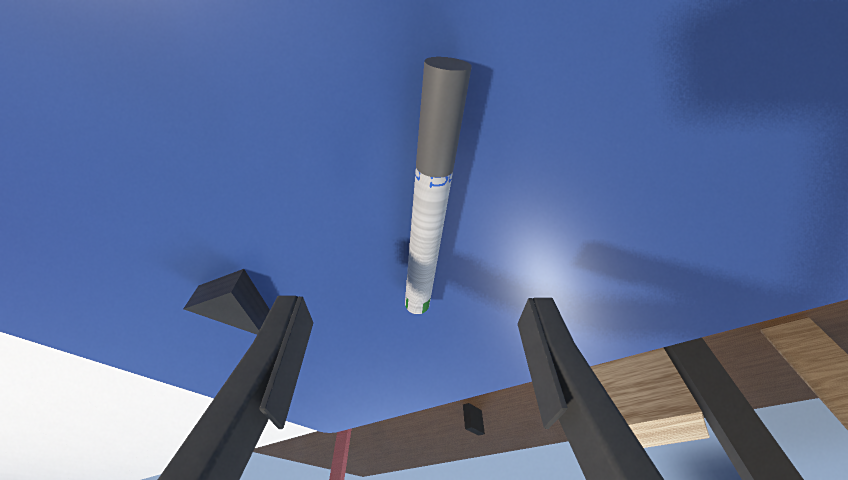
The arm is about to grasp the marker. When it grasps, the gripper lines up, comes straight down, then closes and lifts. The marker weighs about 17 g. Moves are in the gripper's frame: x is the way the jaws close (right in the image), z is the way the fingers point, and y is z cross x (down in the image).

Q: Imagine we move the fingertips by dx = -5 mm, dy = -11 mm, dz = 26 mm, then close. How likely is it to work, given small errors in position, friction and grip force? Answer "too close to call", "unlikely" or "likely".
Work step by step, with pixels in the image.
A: Open fingertips: [306, 246] and [502, 248]
Their height above the table: 27 mm
Way in: clear.
Between the pads: nothing. They close 11 mm short of it.
Answer: unlikely

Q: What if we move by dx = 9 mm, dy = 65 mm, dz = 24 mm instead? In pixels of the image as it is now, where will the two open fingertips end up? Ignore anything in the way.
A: [359, 336] and [502, 337]

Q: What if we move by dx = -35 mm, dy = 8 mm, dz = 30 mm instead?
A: [256, 266] and [434, 268]
